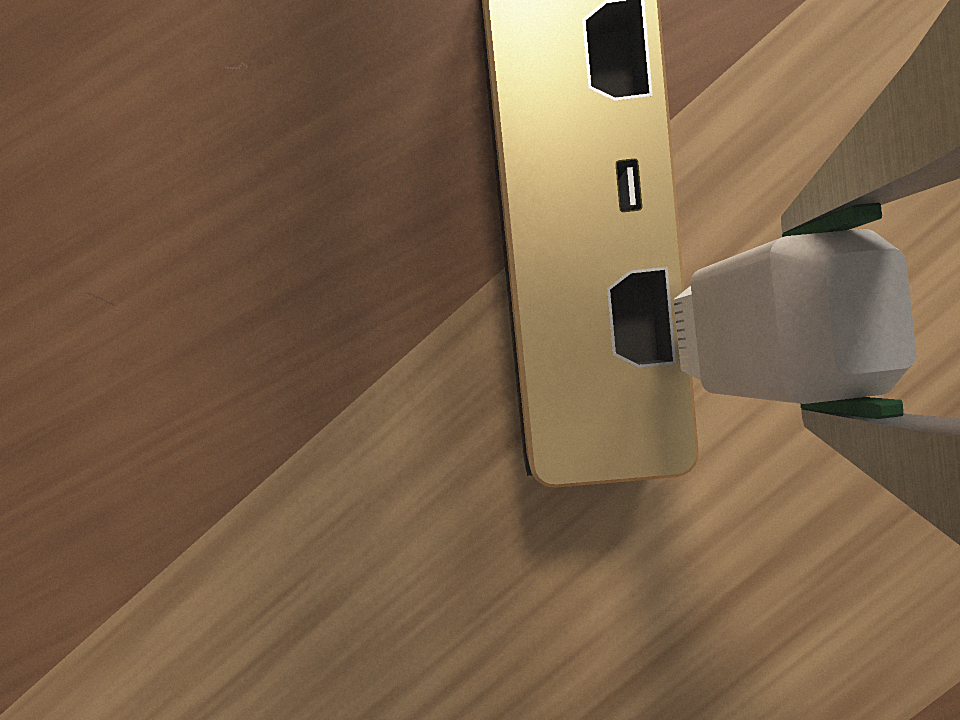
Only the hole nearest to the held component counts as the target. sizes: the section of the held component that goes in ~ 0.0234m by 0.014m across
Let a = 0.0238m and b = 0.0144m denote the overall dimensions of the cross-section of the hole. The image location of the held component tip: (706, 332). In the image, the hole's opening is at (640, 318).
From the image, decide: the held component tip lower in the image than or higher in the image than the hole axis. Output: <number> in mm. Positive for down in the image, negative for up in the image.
5.1
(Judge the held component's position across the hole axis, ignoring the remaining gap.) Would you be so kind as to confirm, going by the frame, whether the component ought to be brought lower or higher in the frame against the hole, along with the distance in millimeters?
Higher, 5.1 mm
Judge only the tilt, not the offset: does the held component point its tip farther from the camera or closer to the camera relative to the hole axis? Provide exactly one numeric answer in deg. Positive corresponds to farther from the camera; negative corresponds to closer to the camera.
-5.7
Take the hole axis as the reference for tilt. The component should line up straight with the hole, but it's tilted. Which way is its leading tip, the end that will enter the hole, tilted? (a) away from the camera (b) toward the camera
b
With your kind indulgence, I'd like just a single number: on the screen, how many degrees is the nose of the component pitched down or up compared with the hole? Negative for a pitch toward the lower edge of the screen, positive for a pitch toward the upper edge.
-1.8°
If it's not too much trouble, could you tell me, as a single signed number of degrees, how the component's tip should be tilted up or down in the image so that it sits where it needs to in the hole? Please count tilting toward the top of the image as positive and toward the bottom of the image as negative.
+1.8°
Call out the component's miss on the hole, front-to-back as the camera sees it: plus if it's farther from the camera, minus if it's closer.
+10.6 mm
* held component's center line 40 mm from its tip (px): (866, 311)
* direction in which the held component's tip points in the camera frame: [-0.05, 0.01, 1.00]
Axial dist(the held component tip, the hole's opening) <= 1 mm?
no
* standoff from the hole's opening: 12.1 mm
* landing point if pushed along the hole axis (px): (684, 333)
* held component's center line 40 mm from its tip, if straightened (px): (839, 323)
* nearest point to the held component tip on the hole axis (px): (657, 315)
